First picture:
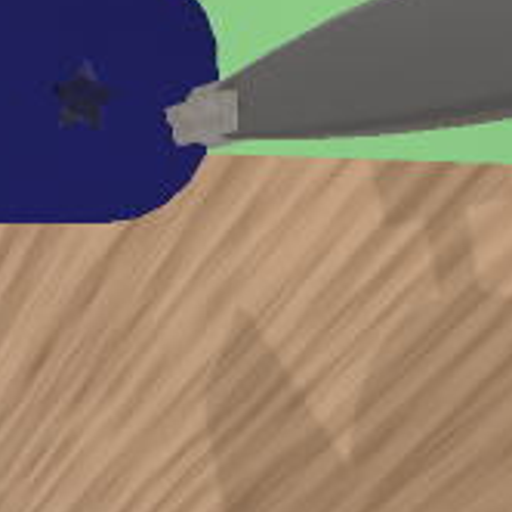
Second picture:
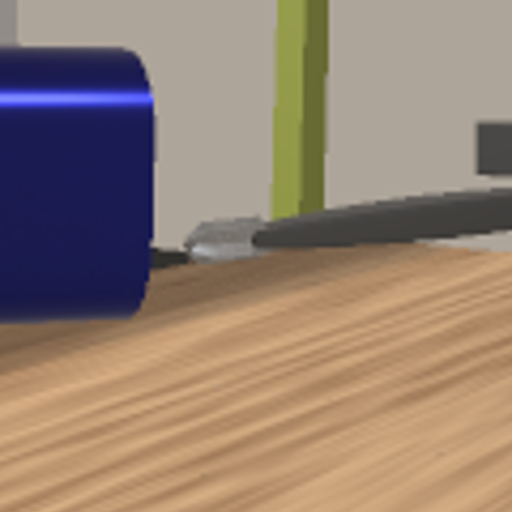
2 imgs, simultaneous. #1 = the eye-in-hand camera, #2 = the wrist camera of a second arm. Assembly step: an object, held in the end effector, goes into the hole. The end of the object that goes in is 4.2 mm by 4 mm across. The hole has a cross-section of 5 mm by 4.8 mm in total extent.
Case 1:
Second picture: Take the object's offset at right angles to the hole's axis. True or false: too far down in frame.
True
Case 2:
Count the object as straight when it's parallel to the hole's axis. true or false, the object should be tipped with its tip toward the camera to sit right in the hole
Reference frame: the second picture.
false
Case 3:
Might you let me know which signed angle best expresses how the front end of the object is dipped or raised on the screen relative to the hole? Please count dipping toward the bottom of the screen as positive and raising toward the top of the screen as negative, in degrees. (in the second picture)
+3.5°
